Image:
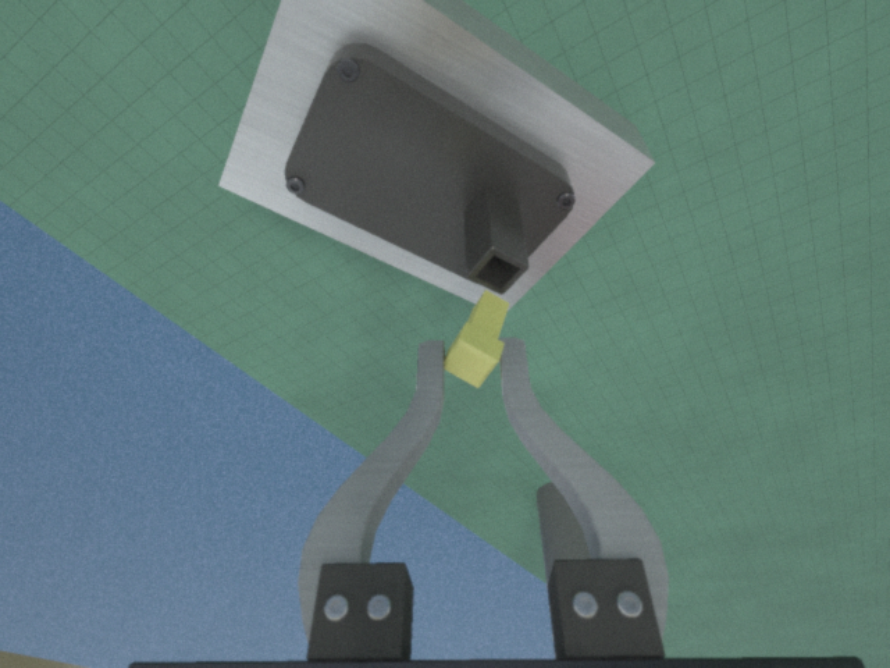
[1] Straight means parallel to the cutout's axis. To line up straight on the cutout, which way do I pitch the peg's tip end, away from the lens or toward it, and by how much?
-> Toward the lens, 12°

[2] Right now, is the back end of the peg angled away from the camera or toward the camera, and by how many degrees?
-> Toward the camera, 12 degrees

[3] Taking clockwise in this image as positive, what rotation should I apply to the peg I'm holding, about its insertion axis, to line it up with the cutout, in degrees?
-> +8°

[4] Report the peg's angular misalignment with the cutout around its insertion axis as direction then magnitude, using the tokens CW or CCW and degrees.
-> CCW 8

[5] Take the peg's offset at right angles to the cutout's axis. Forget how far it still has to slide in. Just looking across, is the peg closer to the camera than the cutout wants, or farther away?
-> farther away

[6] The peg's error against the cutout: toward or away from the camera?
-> Away

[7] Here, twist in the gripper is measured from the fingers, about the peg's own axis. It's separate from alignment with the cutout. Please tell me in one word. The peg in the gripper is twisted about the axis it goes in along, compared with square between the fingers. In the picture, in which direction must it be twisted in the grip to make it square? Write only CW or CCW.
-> CCW

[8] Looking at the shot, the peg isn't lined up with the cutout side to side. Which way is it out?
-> Left

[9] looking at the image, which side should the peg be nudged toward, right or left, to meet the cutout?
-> right

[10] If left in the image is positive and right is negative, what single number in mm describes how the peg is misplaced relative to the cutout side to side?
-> +2.8 mm

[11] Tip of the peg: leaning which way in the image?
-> Right
